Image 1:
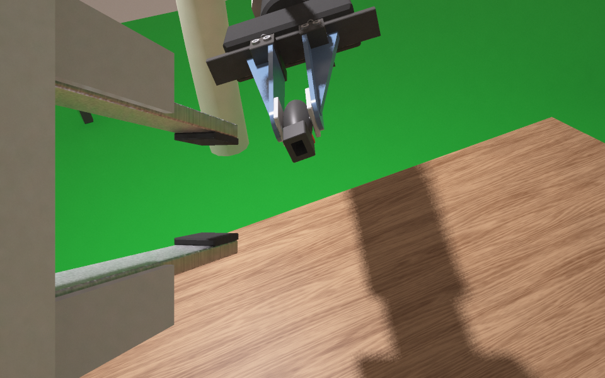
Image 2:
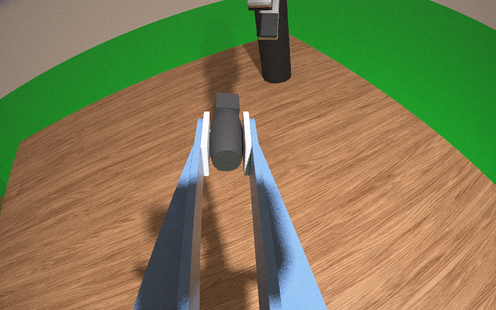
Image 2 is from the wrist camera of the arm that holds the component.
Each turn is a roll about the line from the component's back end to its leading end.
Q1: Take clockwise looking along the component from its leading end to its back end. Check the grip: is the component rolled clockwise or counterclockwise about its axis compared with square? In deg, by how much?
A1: 5.1 degrees counterclockwise
